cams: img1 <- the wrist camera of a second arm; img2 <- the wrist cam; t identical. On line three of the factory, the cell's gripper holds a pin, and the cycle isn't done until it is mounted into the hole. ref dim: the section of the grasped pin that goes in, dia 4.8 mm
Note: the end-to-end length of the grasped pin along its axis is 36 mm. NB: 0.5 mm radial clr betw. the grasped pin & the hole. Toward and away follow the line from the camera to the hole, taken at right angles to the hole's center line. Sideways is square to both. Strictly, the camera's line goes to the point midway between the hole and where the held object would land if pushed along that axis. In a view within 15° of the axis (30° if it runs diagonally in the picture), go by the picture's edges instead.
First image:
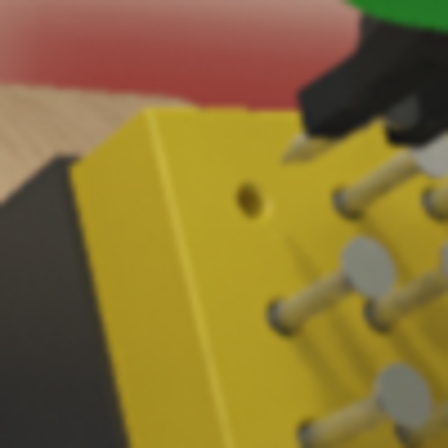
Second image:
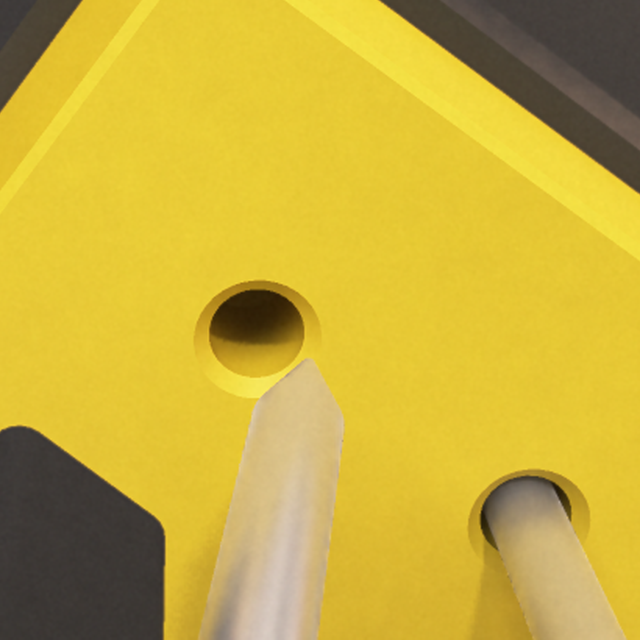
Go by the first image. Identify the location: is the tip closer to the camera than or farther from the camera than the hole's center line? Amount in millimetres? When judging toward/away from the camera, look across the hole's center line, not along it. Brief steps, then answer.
The first image: tip at [281, 162], hole at [254, 202]
The second image: tip at [308, 363], hole at [257, 340]
Let g be the gap along the axis, d the offset away from the first image's camera, and s the offset downward in the first image
s ≈ -3.0 mm
In the first image it looks 7.7 mm out along the axis: 0.69 g + 0.73 d = 7.7
In the second image it looks 2.5 mm across the axis (right is positive): 0.95 d - 0.32 s = 2.5
Solving: g = 9.4 mm, d = 1.6 mm
Answer: 1.6 mm farther

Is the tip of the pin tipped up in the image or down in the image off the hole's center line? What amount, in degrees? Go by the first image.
3° up

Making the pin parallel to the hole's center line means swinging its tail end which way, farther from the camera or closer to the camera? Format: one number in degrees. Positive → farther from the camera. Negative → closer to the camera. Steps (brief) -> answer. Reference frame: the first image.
Tip at [281, 162]
10 mm back along its center line: [311, 144]
If it were straight, that would be at [316, 137]
The difference has a component of 7.0 px closer to the camera
At about 4.17 px/mm, that's 7.0 / 4.17 = 1.7 mm
Its tail end leans asin(1.7 / 10) = 10° that way, so its tip points farther from the camera
Answer: 10
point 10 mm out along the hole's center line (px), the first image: [287, 179]
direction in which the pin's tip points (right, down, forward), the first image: [-0.40, 0.29, 0.87]
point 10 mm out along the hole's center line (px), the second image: [270, 413]
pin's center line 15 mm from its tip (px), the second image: [283, 502]
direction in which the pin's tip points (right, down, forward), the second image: [0.15, -0.34, 0.93]
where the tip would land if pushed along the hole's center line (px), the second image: [293, 298]
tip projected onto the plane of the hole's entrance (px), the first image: [250, 184]

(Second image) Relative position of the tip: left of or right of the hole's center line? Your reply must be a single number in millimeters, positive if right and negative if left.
2.6

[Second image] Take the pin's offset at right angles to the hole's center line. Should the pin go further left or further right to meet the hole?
left
